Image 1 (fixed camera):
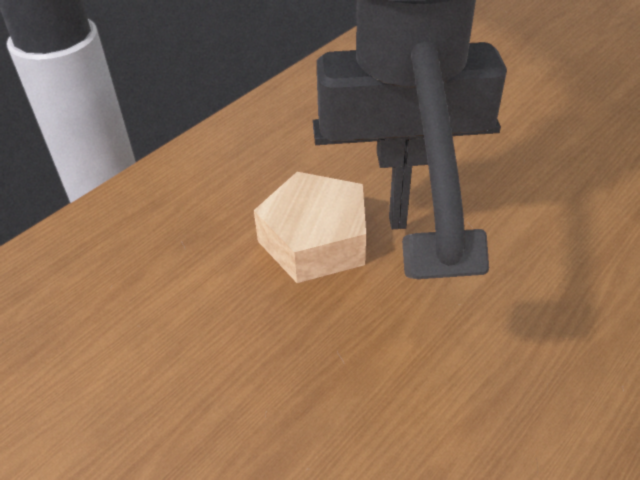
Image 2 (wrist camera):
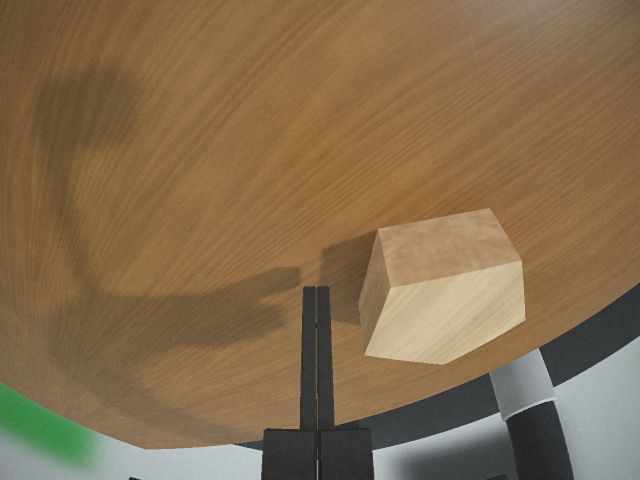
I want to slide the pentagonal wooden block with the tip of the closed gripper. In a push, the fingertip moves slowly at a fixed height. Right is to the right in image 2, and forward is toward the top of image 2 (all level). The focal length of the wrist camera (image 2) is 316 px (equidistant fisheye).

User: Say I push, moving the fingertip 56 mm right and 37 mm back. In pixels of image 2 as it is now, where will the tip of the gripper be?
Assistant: [420, 332]

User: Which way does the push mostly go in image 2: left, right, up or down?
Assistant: right

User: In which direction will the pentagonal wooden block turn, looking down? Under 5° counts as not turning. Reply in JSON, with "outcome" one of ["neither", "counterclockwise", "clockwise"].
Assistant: {"outcome": "counterclockwise"}
